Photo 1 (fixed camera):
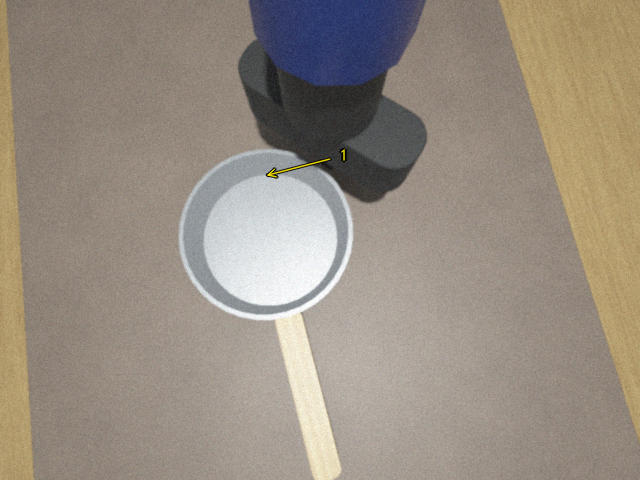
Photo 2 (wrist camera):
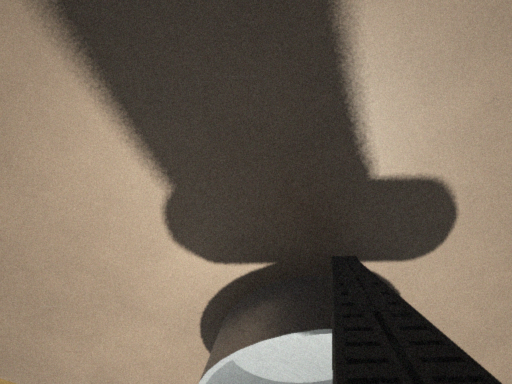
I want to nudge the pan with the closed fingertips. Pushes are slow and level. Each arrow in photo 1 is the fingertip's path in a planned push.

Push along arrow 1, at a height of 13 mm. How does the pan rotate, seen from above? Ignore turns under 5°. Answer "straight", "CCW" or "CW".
CCW

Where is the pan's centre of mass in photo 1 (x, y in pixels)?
[272, 247]
